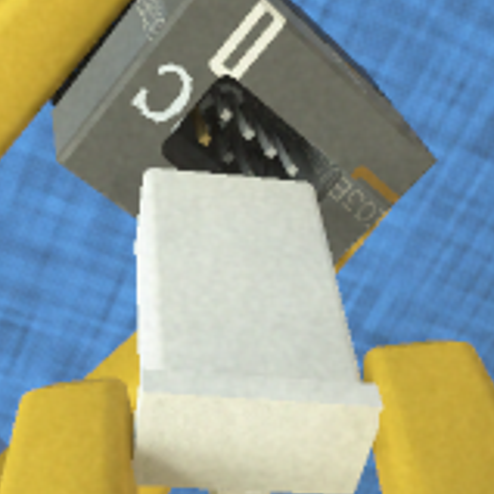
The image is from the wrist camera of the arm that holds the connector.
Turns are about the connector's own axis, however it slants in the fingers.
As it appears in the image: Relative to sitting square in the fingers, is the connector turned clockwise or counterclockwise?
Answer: Clockwise
